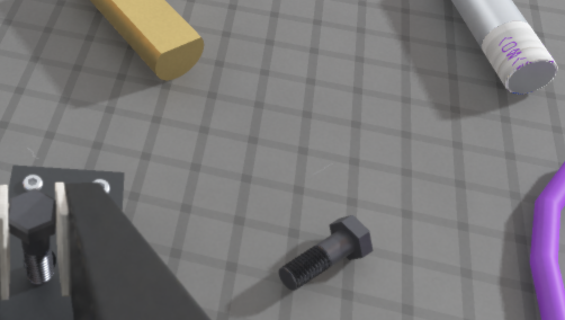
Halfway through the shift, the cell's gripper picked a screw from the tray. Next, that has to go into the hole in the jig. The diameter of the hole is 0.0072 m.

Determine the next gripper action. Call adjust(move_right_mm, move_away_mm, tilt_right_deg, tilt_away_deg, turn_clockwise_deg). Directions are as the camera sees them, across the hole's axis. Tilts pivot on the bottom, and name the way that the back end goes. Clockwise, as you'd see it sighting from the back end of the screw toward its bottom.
adjust(0.1, 3.0, 2, -1, 0)
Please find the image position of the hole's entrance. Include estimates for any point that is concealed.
[39, 260]
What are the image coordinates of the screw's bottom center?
[40, 272]
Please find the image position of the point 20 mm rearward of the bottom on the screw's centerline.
[32, 217]
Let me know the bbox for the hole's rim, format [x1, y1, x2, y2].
[23, 246, 56, 275]
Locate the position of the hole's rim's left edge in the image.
[23, 262]
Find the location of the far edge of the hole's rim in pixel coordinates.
[38, 246]
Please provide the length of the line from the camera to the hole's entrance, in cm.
17.7 cm
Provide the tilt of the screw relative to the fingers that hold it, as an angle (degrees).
54.2°
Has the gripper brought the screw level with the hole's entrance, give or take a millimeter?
yes
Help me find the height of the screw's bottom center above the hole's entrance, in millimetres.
0.3 mm
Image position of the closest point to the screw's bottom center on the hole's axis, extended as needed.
[39, 260]
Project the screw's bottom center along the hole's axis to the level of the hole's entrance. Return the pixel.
[40, 273]
